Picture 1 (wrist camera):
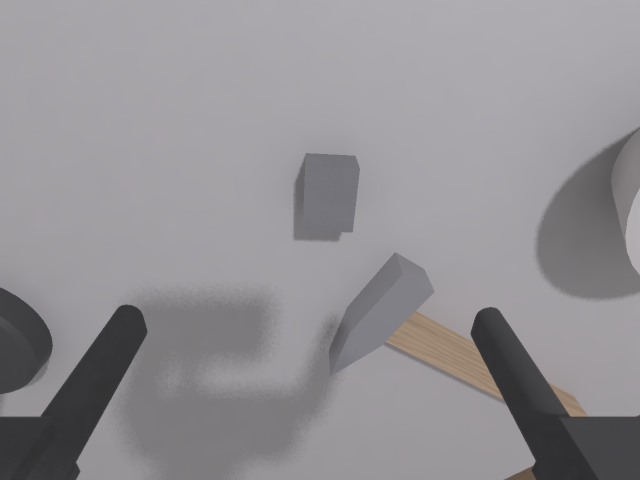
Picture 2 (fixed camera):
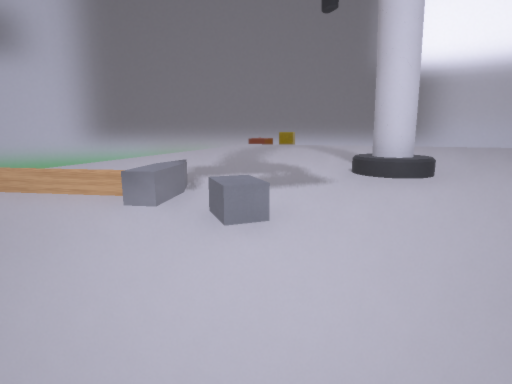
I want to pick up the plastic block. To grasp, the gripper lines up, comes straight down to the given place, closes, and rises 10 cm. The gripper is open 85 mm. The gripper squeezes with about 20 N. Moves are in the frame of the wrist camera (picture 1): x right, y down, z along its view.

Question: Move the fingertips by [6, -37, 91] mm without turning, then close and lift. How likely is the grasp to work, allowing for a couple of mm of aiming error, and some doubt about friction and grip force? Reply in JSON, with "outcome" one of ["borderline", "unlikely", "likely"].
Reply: {"outcome": "borderline"}
